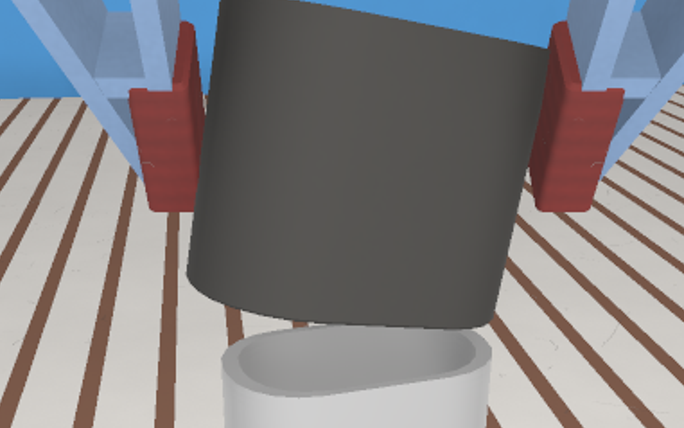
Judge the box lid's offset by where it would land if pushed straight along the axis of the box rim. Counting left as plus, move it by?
-1.8 mm
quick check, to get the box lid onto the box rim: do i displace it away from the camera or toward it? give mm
toward the camera, 1.1 mm
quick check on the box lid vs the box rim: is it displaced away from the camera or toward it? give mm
away from the camera, 1.1 mm
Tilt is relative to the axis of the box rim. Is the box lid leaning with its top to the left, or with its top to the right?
Top to the right
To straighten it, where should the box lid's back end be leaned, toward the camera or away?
It should be leaned toward the camera.
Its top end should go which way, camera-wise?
Toward the camera.
